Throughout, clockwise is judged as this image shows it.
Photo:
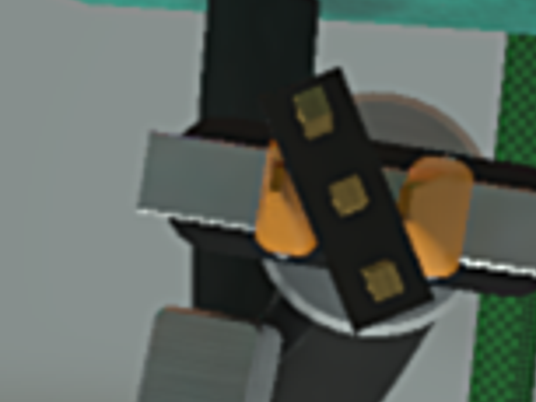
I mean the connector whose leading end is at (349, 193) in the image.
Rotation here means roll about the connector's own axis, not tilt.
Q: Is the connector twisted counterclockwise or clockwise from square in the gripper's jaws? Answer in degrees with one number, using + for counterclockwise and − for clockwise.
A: 31
